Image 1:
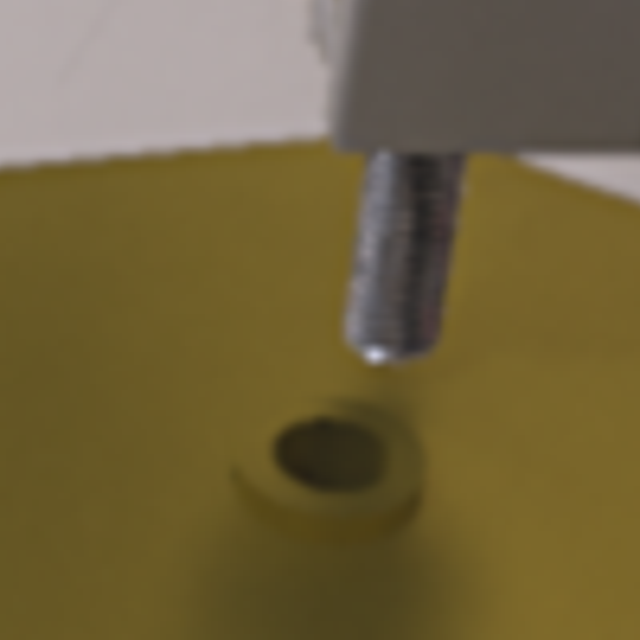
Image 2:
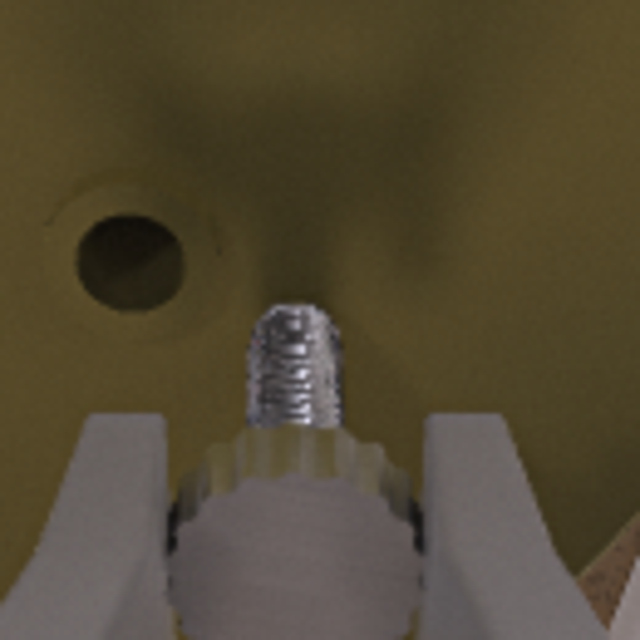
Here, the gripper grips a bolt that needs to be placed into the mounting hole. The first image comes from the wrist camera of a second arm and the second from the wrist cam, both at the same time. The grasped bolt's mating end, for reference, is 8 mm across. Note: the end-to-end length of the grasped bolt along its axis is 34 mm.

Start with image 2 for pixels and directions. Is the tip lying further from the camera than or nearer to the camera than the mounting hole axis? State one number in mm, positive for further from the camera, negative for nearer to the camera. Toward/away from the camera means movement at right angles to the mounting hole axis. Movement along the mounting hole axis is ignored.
+5.6
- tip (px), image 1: (391, 336)
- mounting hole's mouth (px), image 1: (331, 454)
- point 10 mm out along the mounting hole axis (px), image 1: (346, 349)
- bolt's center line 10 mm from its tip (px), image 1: (406, 234)
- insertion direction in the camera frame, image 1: [-0.07, 0.81, 0.58]
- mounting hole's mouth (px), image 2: (130, 264)
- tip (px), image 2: (295, 341)
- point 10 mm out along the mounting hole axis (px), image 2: (122, 324)
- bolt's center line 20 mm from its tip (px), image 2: (295, 472)
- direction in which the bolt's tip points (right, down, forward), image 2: [0.00, -0.62, 0.79]
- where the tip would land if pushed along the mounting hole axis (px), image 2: (295, 334)
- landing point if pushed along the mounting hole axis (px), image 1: (389, 347)
